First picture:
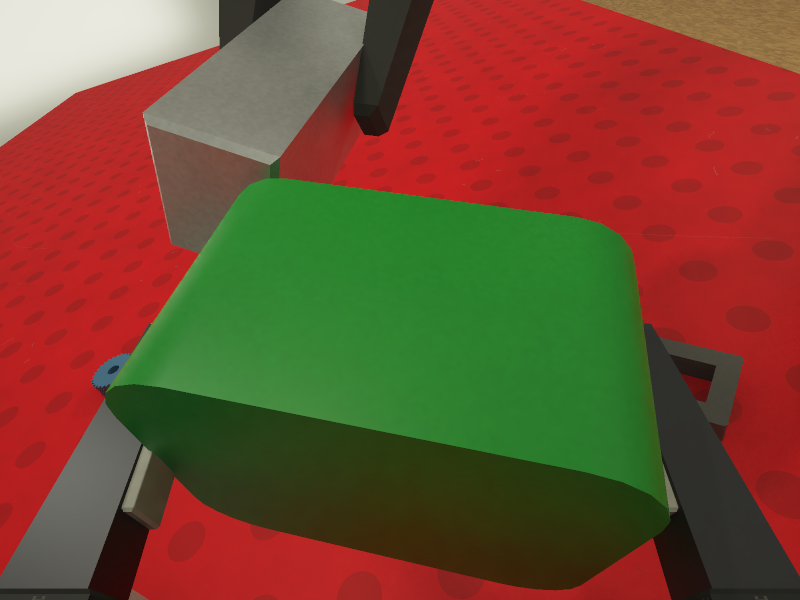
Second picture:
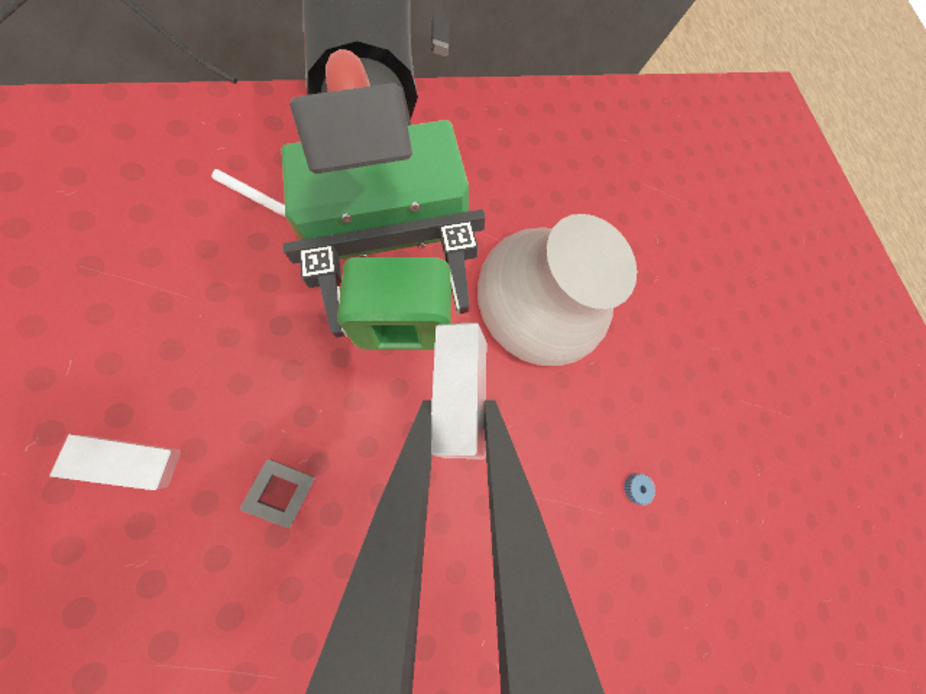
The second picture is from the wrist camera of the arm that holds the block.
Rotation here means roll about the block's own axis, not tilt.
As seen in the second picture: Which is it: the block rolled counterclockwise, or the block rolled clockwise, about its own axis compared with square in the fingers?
Counterclockwise
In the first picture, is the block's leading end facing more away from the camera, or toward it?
Toward
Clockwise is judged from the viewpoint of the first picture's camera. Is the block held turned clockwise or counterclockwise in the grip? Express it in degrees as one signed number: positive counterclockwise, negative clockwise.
-12
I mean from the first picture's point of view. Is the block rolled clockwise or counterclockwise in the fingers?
Clockwise
